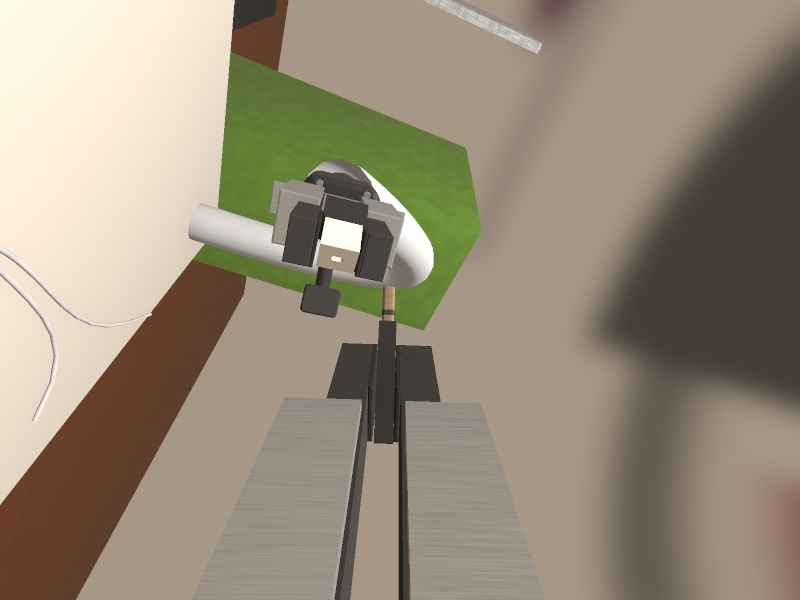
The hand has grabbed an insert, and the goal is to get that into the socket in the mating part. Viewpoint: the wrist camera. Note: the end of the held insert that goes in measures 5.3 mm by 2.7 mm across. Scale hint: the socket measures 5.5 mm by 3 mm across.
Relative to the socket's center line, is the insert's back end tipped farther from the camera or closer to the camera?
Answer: farther
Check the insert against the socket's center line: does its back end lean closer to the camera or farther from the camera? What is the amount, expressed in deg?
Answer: farther, 15°
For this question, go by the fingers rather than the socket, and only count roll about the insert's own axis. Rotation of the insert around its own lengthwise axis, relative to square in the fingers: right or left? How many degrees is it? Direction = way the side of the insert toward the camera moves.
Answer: Can't tell exactly from this view: somewhere between 20° left and 10° right. I'd look again from closer, or from another side.
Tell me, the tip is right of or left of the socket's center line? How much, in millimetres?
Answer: right, 24.1 mm
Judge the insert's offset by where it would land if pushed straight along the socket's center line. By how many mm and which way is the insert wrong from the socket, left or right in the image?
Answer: 24.1 mm right
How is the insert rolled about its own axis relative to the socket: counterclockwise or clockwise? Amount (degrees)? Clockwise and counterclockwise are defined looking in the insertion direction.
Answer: Unclear from this view: somewhere between 1° clockwise and 29° counterclockwise. I'd look again from closer, or from another side.
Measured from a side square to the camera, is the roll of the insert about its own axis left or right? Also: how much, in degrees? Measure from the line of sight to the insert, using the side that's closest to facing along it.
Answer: Can't tell exactly from this view: somewhere between 9° left and 21° right. I'd look again from closer, or from another side.
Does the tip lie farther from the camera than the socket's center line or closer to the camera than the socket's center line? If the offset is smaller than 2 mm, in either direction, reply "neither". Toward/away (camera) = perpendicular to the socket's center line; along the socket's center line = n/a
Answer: neither
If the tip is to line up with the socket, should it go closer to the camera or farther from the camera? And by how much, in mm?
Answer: closer, 0.8 mm
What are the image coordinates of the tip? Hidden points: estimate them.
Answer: (389, 287)
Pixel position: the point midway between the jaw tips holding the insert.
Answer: (386, 368)
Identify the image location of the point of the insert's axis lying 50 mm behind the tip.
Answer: (384, 403)
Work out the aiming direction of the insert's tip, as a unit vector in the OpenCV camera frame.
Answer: [0.02, -0.92, 0.38]
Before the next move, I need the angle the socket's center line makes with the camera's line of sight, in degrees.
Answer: 47°
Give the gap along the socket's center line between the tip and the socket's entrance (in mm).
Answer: 12.8 mm
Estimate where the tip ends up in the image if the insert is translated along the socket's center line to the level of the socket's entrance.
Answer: (390, 266)
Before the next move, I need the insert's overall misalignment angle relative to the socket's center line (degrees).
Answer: 15°
